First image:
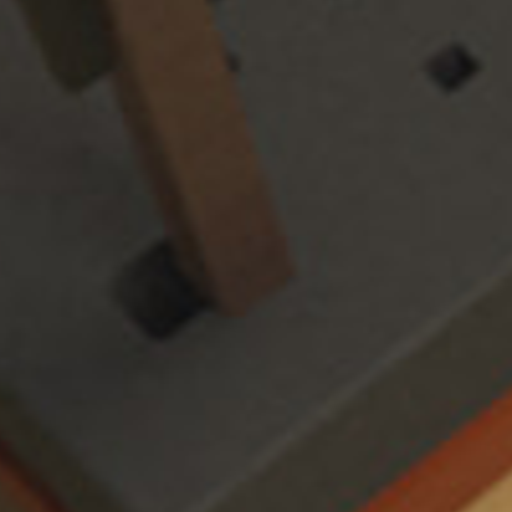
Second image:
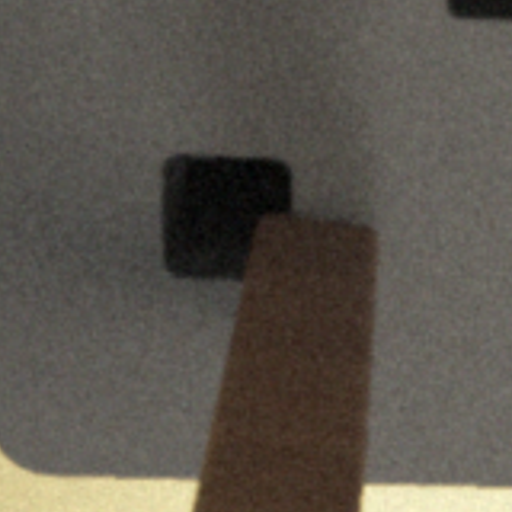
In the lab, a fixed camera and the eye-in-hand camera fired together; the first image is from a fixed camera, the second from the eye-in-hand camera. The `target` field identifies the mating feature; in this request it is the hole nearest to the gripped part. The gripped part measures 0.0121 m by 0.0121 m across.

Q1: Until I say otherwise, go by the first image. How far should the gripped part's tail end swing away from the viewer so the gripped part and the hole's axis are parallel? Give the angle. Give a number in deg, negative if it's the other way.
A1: 6

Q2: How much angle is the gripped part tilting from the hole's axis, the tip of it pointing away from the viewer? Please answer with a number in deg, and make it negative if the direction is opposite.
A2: 6

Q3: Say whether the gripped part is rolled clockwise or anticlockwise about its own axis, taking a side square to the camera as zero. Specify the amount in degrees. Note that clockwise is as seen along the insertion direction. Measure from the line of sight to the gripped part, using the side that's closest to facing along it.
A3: Anticlockwise, 17°

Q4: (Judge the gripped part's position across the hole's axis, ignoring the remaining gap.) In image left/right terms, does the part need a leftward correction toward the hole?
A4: Yes

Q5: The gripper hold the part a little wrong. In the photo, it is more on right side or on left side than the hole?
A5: Right side

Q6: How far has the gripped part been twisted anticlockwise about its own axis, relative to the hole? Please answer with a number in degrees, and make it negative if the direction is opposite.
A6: -4
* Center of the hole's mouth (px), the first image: [165, 287]
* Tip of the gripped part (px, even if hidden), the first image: [238, 268]
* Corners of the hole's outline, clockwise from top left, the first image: [99, 286], [173, 229], [232, 288], [157, 346]
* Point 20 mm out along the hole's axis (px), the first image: [134, 205]
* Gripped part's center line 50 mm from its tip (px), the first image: [172, 83]
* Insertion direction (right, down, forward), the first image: [0.08, 0.39, 0.92]
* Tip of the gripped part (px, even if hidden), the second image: [314, 274]
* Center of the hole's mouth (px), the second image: [227, 219]
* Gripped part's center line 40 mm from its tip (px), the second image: [283, 491]
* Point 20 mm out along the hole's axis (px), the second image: [211, 291]
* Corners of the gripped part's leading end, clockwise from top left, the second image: [262, 214], [377, 229], [364, 331], [253, 317]
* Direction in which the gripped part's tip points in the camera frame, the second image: [-0.01, -0.53, 0.85]
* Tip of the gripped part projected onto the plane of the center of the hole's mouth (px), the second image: [314, 271]
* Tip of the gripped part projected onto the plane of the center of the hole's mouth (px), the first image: [239, 272]

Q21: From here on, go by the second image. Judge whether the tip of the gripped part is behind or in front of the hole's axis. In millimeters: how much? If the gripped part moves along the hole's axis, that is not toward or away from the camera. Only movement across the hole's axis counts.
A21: Behind, 4.0 mm

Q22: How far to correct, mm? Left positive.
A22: 9.2 mm

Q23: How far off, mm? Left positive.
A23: -9.2 mm
